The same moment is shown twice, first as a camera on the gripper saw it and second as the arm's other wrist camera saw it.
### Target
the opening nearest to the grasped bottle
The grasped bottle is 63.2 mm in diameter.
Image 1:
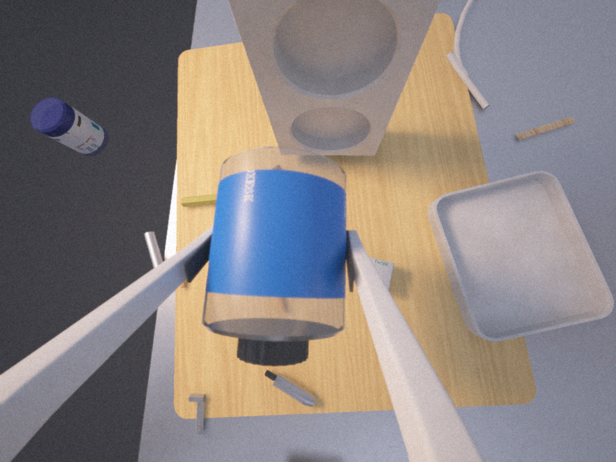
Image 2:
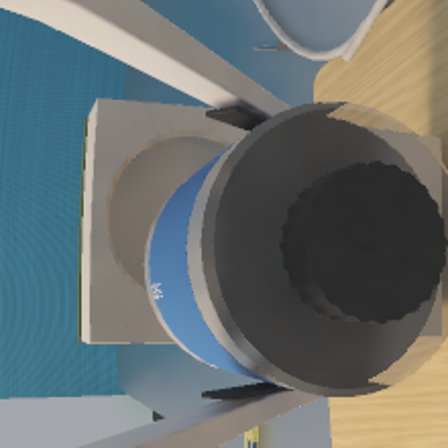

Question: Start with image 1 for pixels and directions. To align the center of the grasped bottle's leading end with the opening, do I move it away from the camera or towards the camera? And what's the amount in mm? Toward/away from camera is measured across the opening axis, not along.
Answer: 0.3 mm away
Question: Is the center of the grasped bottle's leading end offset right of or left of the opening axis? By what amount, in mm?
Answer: 23.1 mm left
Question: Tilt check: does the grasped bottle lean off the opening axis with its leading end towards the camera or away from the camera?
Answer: away
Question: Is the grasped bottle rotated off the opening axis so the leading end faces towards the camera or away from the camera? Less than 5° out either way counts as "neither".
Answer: neither
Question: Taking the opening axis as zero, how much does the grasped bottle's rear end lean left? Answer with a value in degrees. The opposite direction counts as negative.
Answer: 0
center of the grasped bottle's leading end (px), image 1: (284, 176)
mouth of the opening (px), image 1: (333, 56)
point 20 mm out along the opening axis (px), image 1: (332, 88)
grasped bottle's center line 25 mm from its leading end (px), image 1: (281, 223)
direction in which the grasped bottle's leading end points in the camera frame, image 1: [0.05, -0.98, 0.21]
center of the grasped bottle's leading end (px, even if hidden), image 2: (246, 266)
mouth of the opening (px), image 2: (192, 218)
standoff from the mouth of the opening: 72.4 mm
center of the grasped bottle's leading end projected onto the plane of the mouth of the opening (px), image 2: (186, 275)
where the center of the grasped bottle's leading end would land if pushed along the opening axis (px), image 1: (292, 54)
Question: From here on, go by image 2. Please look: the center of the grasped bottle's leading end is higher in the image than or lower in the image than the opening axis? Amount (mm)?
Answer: 21.2 mm lower
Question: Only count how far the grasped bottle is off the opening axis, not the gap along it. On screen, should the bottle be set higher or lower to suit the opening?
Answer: higher
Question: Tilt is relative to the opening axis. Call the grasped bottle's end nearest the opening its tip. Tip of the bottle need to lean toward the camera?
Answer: Yes
